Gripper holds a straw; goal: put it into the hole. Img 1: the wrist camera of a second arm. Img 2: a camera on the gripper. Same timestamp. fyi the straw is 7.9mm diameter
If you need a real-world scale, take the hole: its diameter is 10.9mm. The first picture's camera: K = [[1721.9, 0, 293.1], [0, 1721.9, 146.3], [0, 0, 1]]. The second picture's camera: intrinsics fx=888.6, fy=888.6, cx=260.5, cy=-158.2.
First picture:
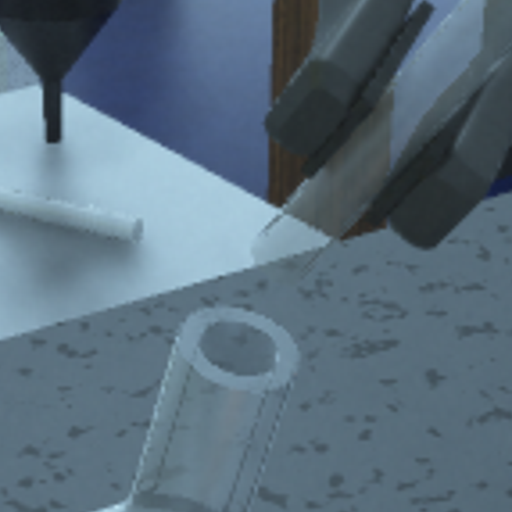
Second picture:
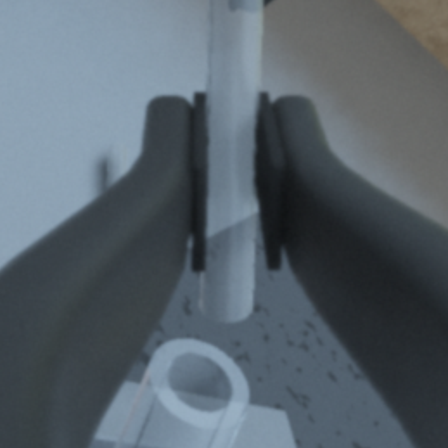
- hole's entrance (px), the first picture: (238, 347)
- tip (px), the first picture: (278, 258)
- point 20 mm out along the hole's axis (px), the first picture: (276, 228)
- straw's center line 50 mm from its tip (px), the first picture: (503, 7)
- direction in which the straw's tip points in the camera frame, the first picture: [-0.50, 0.59, 0.64]
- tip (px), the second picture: (226, 306)
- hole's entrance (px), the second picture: (199, 381)
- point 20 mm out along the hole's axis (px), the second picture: (245, 275)
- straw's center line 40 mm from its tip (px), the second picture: (234, 49)
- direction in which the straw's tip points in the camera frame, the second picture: [-0.03, 0.99, 0.10]
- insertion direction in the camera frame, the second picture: [-0.36, 0.92, 0.18]
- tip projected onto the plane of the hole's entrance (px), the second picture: (192, 385)
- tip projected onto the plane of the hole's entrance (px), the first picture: (250, 346)

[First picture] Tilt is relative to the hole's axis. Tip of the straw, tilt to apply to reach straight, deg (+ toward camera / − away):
10°

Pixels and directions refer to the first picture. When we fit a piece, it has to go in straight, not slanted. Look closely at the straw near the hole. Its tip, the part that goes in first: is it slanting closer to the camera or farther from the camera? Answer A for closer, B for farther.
B

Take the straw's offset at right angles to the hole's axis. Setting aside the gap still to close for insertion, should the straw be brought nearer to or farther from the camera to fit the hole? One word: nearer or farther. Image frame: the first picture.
nearer

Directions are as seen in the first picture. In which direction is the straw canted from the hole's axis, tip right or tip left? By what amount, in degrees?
left, 17°

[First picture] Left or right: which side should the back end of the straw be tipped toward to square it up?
Left
